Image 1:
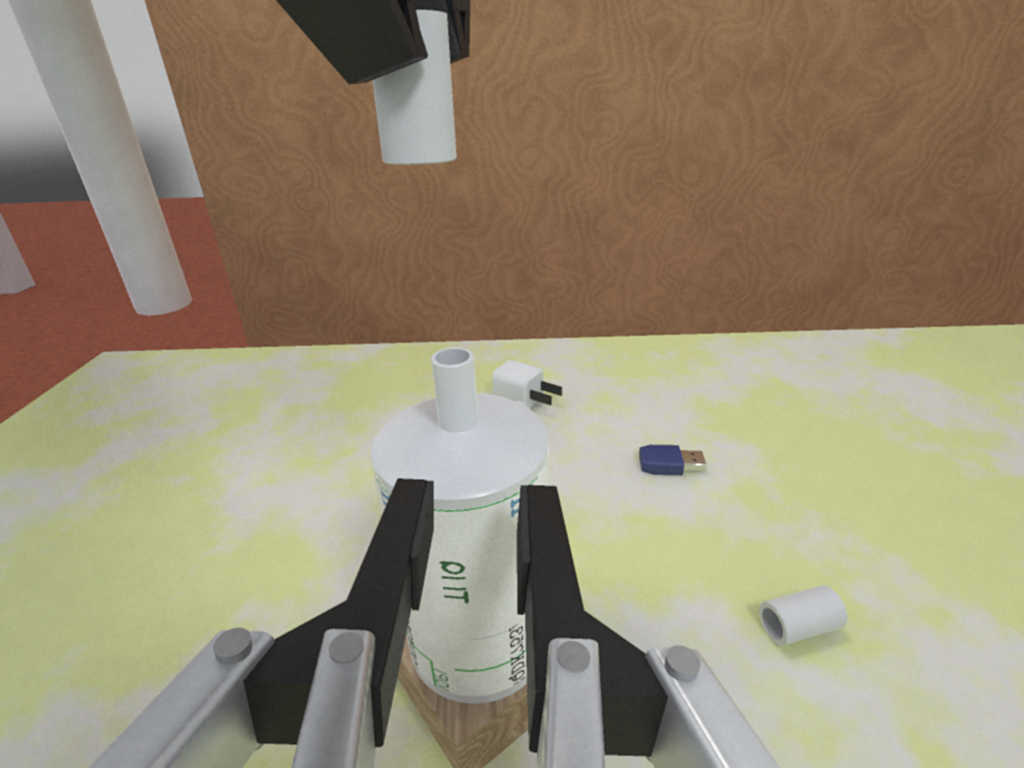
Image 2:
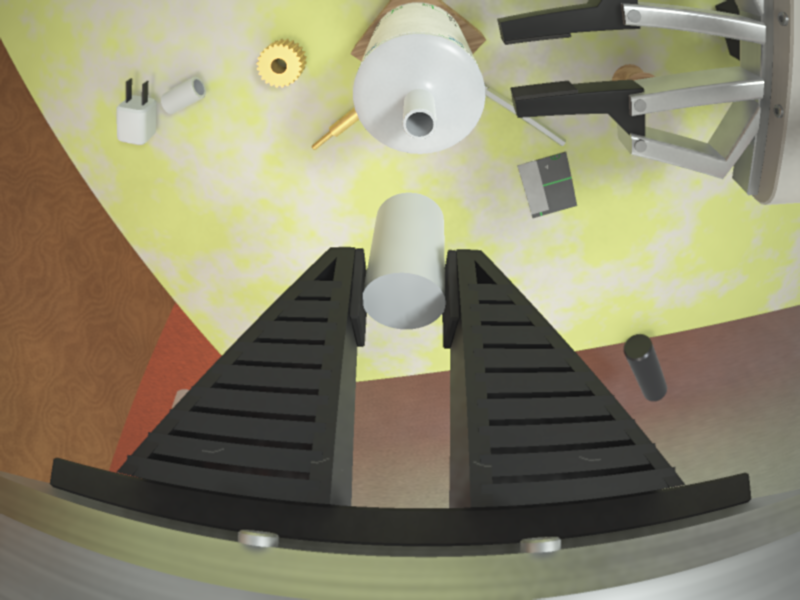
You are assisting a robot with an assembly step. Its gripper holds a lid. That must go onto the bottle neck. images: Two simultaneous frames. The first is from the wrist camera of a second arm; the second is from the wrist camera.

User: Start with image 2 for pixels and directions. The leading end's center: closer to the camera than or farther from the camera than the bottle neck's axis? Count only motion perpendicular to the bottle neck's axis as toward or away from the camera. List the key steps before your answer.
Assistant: Image 2: leading end at (409, 220), bottle neck at (419, 124)
Image 1: leading end at (420, 160), bottle neck at (452, 356)
Let g be the gap along the axis, d the offset away from image 2's camera, and s the offset to the right in image 2
s ≈ -2.5 mm
In image 2 it looks 21.5 mm out along the axis: 0.4 g + 0.91 d + 0.02 s = 21.5
In image 1 it looks 41.5 mm out along the axis: 0.89 g + 0.17 d - 0.42 s = 41.5
Solving: g = 44.7 mm, d = 4.0 mm
Final answer: Farther

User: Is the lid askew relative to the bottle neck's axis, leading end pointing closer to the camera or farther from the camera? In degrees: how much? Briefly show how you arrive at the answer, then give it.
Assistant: Leading end at (409, 220)
20 mm back along its center line: (405, 281)
If it were straight, that would be at (408, 282)
The difference has a component of 0.1 px closer to the camera
At about 3.71 px/mm, that's 0.1 / 3.71 = 0.0 mm
Its tail end leans asin(0.0 / 20) = 0° that way
Final answer: 0°

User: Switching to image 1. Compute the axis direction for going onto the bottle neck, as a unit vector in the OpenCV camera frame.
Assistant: [0.03, 0.87, 0.49]

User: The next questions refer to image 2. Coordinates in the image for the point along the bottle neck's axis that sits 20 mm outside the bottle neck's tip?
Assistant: (420, 154)

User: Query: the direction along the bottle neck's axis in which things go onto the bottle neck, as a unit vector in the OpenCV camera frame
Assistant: [0.03, -0.73, 0.68]

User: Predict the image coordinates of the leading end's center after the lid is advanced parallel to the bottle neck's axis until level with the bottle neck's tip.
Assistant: (411, 135)

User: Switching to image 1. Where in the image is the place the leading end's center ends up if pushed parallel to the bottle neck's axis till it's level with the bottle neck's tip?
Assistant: (440, 350)
